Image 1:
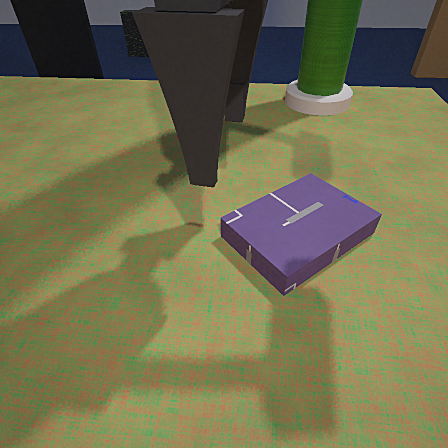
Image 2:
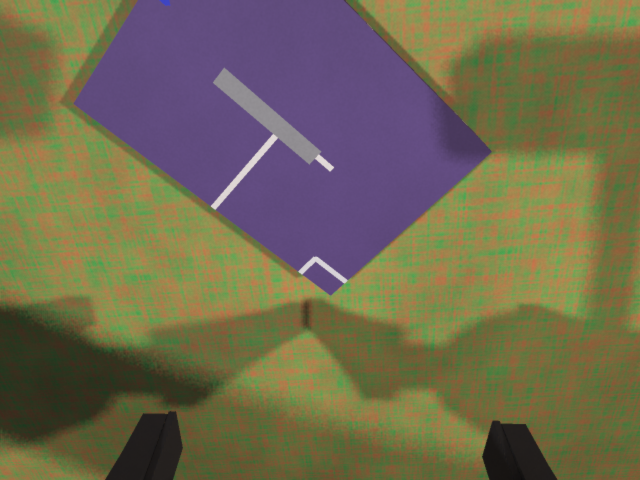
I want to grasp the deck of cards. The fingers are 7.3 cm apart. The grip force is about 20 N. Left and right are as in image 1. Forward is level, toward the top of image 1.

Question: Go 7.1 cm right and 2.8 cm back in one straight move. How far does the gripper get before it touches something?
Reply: All the way
